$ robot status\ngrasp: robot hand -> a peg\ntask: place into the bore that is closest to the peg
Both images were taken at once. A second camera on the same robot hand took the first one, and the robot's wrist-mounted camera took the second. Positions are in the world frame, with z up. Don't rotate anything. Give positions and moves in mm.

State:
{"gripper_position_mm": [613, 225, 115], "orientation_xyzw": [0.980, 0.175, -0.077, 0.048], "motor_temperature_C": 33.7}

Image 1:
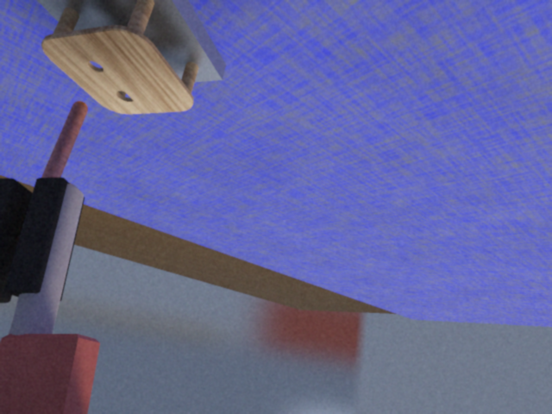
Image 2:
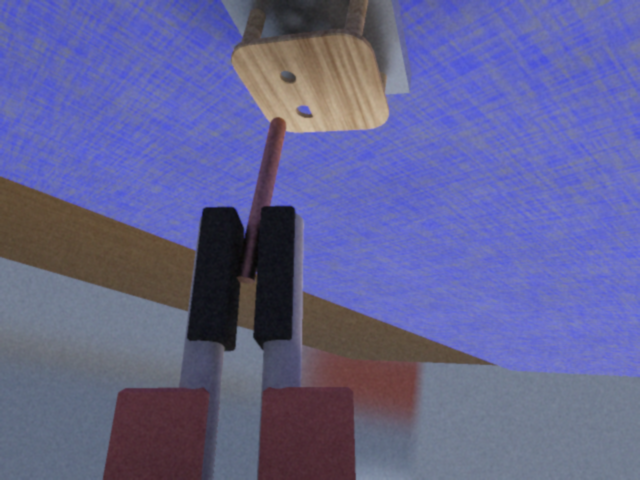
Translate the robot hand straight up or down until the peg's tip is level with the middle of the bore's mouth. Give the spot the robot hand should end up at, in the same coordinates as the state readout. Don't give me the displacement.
[613, 225, 100]

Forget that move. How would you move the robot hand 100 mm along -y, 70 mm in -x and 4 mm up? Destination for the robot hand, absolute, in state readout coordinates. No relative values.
[543, 125, 119]
